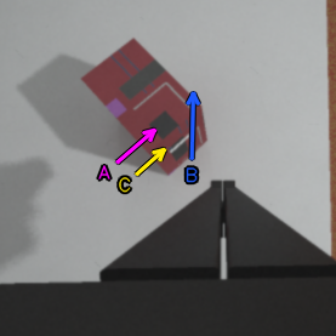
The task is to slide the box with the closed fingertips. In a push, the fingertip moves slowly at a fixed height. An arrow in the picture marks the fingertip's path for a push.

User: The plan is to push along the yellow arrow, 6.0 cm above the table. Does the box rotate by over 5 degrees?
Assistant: Yes
